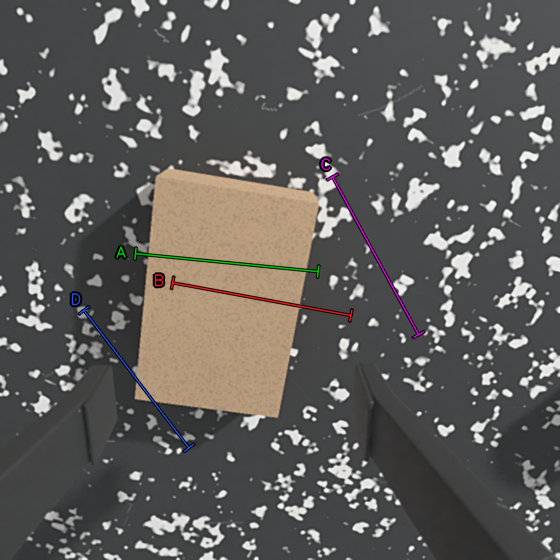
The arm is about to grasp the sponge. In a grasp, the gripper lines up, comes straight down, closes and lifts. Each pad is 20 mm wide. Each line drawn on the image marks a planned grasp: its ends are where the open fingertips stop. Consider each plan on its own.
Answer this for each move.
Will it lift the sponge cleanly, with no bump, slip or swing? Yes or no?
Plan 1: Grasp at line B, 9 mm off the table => No
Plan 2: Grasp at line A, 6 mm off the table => Yes
